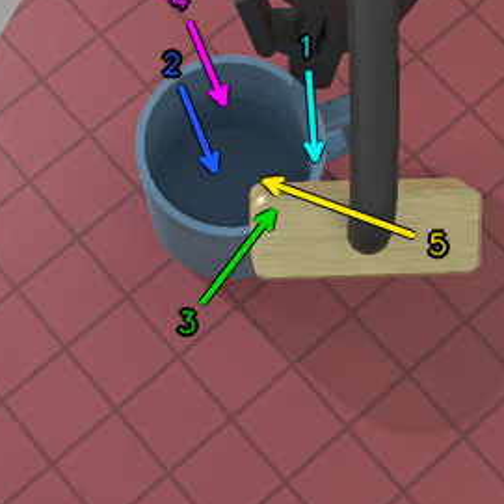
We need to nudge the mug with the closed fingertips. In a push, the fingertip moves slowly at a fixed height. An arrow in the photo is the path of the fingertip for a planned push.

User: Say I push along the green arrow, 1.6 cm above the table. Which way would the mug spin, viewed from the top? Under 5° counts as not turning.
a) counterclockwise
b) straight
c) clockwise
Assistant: a
